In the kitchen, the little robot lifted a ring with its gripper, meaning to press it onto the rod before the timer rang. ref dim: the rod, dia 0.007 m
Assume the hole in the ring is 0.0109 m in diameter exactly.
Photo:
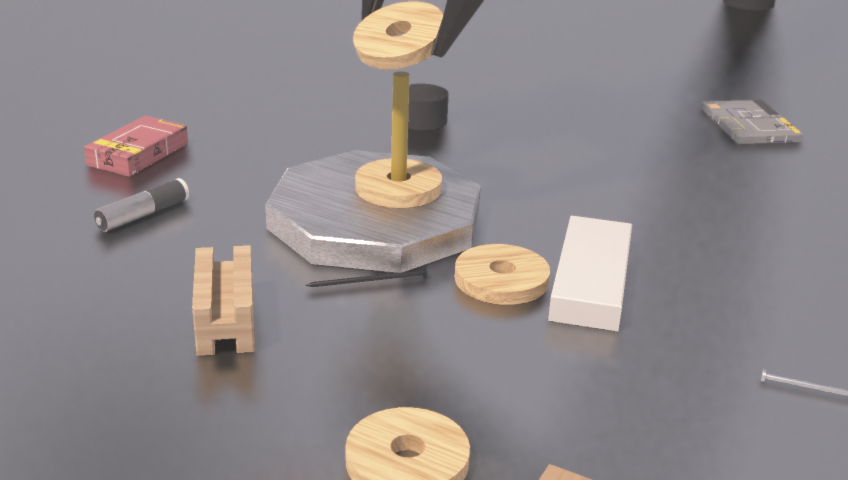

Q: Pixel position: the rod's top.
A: [401, 74]
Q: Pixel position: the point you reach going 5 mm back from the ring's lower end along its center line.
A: [399, 31]
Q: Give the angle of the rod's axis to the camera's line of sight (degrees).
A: 70.4
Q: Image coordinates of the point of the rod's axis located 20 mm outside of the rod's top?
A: [402, 28]
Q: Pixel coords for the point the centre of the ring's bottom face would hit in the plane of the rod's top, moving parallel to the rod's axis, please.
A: [401, 74]
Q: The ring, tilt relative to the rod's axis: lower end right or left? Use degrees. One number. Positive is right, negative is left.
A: 14.4
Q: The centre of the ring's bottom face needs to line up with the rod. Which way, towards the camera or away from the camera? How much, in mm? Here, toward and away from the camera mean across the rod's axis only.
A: 0.0 mm
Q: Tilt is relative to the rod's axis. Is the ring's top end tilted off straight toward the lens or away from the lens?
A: Toward the lens, 16.6 degrees.
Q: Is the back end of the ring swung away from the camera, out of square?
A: No
